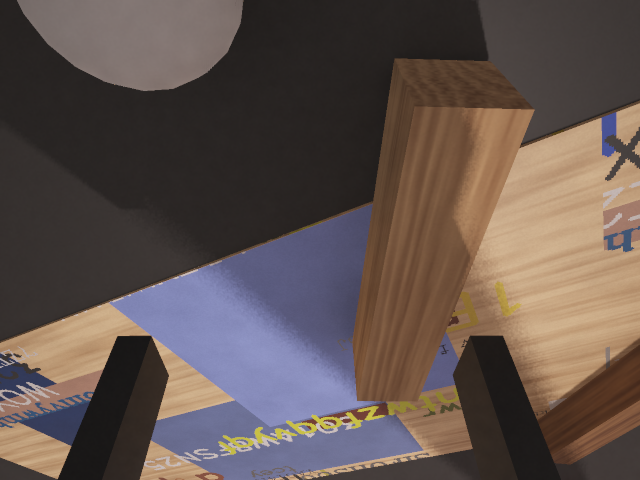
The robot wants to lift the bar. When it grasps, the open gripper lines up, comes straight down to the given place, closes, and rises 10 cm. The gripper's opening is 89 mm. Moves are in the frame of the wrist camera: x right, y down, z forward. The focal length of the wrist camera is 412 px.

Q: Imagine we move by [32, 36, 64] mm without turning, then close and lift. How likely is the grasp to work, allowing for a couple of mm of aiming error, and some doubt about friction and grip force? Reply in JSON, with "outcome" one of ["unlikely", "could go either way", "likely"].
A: {"outcome": "could go either way"}

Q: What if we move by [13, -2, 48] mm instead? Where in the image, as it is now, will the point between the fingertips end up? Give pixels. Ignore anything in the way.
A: [346, 318]

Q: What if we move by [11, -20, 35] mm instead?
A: [343, 277]

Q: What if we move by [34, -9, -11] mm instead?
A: [436, 335]
